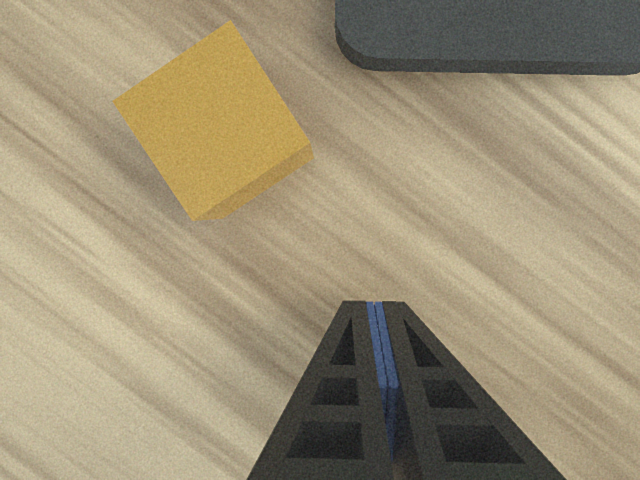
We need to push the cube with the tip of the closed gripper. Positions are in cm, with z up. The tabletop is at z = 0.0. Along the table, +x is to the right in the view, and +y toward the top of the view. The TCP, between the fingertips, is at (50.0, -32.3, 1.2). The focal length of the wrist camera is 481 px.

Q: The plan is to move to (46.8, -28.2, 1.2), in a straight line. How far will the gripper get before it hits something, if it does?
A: About 3.0 cm

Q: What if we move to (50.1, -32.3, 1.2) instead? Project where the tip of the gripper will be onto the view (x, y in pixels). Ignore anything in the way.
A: (377, 335)

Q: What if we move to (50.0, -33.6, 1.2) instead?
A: (371, 395)
